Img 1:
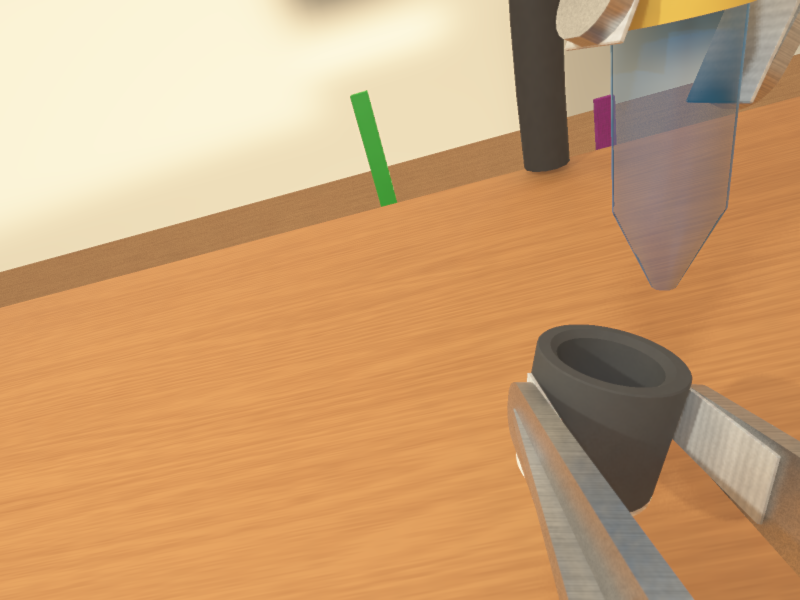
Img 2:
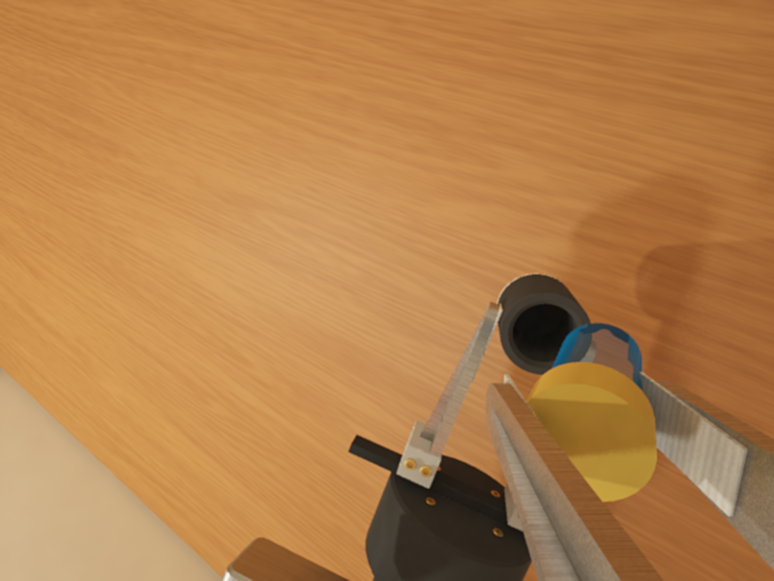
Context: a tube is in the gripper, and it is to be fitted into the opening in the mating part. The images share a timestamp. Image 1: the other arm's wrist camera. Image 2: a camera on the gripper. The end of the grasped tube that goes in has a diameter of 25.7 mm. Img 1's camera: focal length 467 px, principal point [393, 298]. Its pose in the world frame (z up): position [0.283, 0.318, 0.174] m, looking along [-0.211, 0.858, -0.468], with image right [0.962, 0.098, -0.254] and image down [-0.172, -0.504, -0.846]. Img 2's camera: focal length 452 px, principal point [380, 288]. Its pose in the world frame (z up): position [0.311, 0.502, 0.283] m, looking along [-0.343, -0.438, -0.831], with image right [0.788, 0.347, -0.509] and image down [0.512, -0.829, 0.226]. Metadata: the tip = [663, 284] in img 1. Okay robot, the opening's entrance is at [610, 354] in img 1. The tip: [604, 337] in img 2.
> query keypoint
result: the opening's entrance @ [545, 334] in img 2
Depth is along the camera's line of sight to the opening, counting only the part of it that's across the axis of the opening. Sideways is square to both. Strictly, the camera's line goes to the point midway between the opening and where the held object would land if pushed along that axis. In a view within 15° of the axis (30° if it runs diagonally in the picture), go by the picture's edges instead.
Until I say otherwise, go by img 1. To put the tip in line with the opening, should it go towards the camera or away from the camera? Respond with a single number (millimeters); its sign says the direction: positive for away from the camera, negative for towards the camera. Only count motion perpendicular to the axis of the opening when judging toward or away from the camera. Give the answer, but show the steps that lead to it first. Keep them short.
Img 1: tip at [663, 284], opening at [610, 354]
Img 2: tip at [604, 337], opening at [545, 334]
Let g be the gap along the axis, d the offset away from img 1's camera, and s the offset to the right in img 1
s ≈ 7.8 mm
In img 1 it looks 22.7 mm out along the axis: 0.91 g + 0.42 d - 0.01 s = 22.7
In img 2 it looks 20.1 mm across the axis (right is positive): 0.96 d + 0.28 s = 20.1
Solving: g = 16.4 mm, d = 18.7 mm
Answer: -18.7
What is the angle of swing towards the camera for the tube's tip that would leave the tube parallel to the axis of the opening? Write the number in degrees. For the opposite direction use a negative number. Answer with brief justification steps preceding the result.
If it were straight, the tube would be seen about 74° from end-on
It's seen about 60° from end-on
Its rear end leans 74 - 60 = 14° towards the camera, so its tip points away from the camera
Answer: +14
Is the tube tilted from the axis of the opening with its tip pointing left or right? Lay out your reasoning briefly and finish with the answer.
Tip at [663, 284]
50 mm back along its center line: [672, 96]
If it were straight, that would be at [720, 89]
The difference has a component of 46.2 px left
At about 4.91 px/mm, that's 46.2 / 4.91 = 9.4 mm
Its rear end leans asin(9.4 / 50) = 11° that way, so its tip points right
Answer: Right
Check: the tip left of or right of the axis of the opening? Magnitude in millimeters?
Right, 7.8 mm
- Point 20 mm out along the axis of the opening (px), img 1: [629, 285]
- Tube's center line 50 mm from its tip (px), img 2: [593, 390]
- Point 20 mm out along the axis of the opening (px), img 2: [552, 352]
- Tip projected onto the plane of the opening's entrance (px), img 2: [593, 323]
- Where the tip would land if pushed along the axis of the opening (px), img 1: [648, 337]
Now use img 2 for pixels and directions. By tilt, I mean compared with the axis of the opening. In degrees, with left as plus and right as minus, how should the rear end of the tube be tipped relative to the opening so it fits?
-15°
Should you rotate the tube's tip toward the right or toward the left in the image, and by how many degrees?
Toward the left, 15°
